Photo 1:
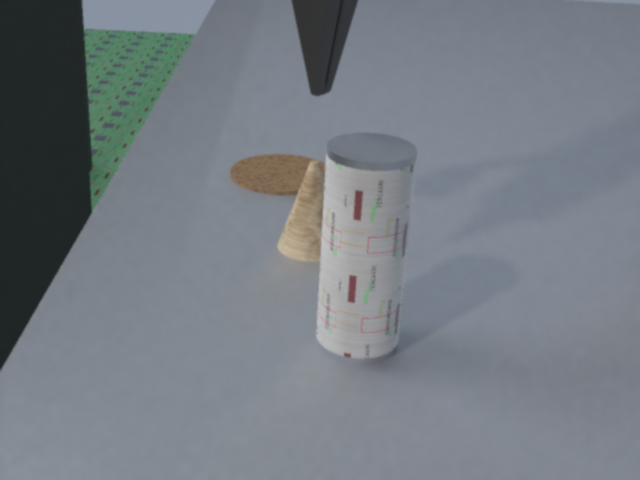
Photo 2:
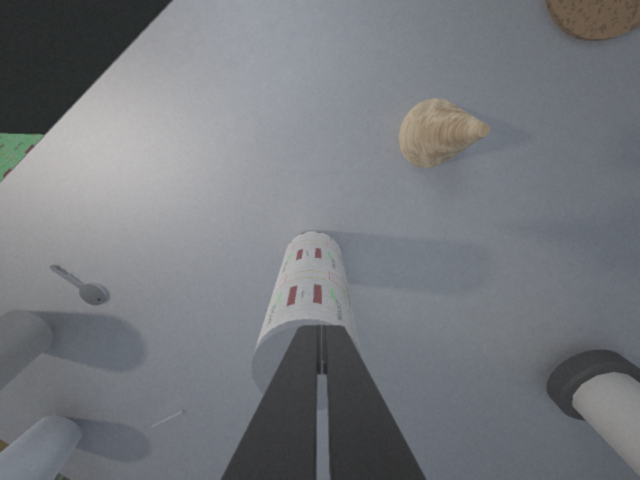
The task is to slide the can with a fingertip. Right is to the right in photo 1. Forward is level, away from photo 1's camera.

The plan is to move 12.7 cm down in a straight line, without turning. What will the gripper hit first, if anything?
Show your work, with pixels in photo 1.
Path of the gripper's tip: (320, 93) to (311, 279)
Height above the table: 15.6 cm to 2.9 cm
After 10.8 cm, a finger hits the can at (335, 136).
Answer: The can
